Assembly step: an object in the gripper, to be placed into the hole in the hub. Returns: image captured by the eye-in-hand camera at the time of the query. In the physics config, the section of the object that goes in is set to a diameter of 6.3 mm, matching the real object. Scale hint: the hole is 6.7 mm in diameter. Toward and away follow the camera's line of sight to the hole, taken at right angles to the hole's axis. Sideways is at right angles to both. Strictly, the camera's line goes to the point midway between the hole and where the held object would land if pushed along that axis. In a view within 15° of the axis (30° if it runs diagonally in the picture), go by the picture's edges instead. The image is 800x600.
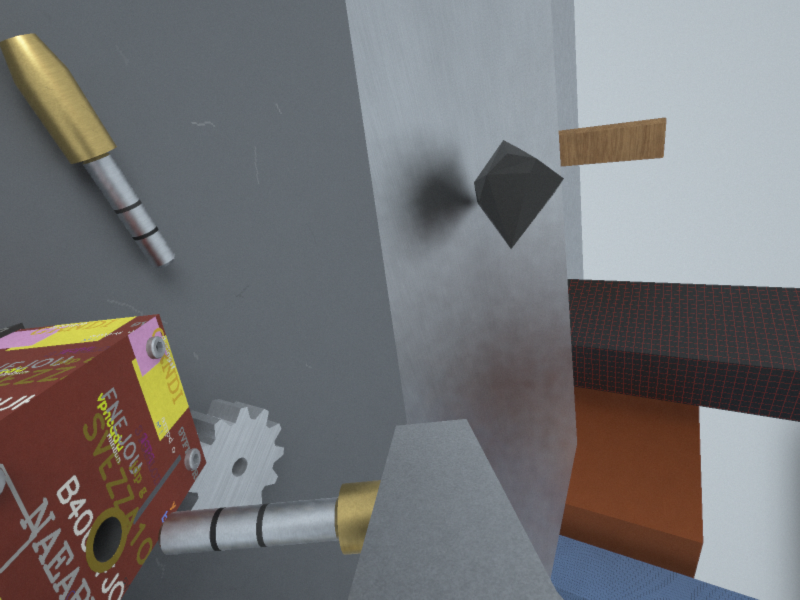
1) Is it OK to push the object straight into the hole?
Yes. It's lined up and straight, so guide it straight in.
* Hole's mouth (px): (107, 539)
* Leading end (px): (166, 533)
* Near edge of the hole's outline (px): (93, 540)
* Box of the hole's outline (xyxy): [92, 516, 121, 562]
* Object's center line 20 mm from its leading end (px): (284, 523)
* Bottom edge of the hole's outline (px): (103, 562)
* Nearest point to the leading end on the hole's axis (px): (166, 533)
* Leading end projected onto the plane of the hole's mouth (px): (108, 538)
